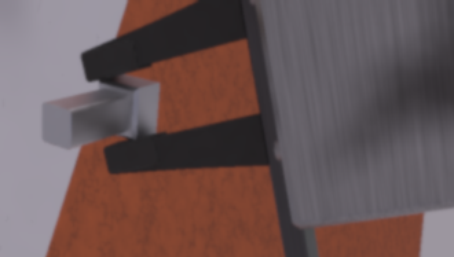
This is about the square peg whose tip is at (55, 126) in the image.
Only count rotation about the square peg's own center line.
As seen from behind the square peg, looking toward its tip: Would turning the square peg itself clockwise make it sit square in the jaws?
yes
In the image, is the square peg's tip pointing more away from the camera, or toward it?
toward
